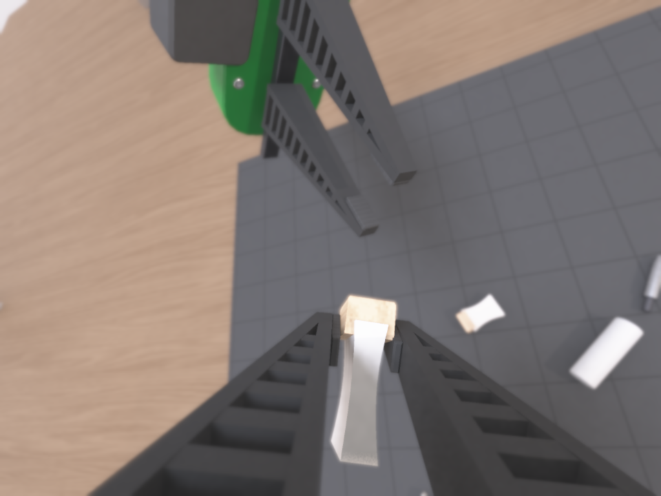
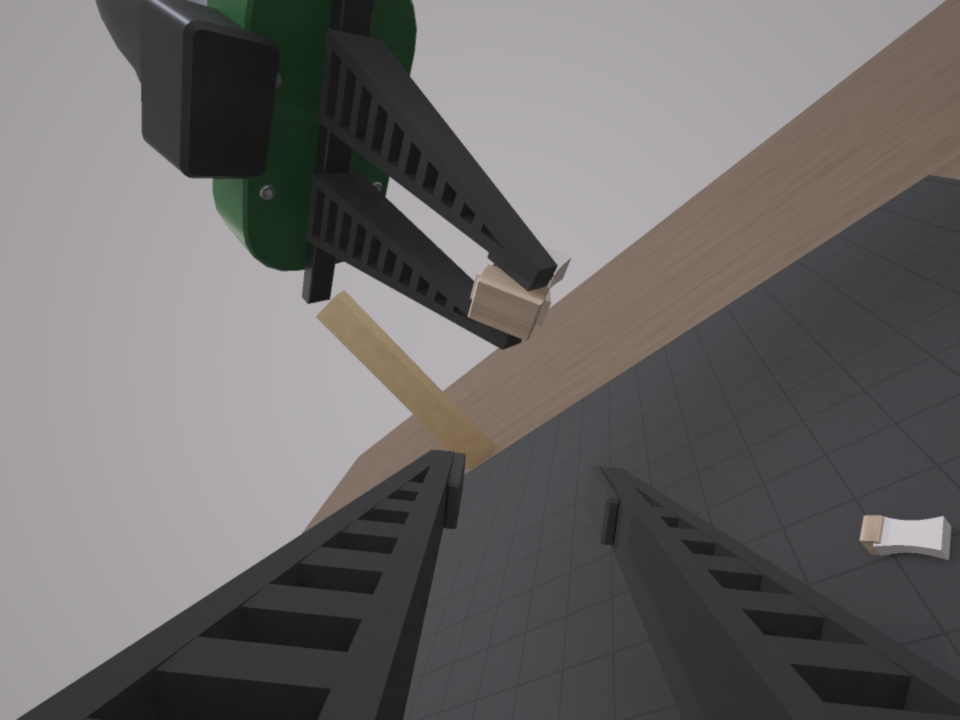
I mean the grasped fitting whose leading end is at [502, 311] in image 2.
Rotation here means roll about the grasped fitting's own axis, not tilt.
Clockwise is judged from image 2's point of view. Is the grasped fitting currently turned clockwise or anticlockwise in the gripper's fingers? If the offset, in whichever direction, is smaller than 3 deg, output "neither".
Anticlockwise
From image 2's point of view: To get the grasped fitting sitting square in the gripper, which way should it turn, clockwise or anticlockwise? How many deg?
Clockwise, 4 deg
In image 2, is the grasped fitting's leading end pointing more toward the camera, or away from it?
Toward
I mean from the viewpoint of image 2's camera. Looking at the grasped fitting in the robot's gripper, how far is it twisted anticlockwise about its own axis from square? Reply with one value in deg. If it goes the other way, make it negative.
4
